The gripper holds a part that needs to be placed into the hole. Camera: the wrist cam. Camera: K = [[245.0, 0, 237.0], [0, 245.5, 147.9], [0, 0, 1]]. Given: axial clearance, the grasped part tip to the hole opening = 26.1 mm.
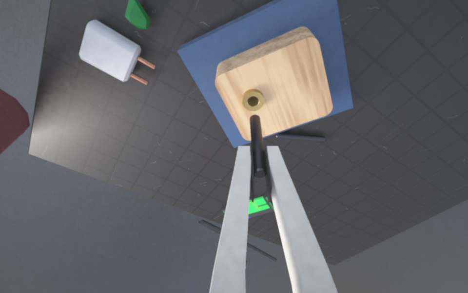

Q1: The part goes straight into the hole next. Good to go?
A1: Yes. It's lined up and straight, so guide it straight in.

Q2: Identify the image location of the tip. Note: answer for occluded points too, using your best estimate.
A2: [254, 118]

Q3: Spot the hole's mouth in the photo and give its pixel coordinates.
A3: [253, 101]

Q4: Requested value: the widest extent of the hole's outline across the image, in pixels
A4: 11 px

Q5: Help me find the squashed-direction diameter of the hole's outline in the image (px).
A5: 10 px

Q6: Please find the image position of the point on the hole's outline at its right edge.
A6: [258, 101]

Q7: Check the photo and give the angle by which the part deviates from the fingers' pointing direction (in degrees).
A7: 0°

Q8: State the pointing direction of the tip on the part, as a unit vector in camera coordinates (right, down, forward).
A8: [0.00, -0.65, 0.76]

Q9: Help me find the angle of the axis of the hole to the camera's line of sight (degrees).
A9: 30°

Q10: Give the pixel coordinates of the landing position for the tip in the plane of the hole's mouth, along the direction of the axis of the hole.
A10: [253, 101]

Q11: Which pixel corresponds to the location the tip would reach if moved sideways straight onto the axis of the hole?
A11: [254, 118]

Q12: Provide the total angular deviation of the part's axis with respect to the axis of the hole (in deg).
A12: 0°
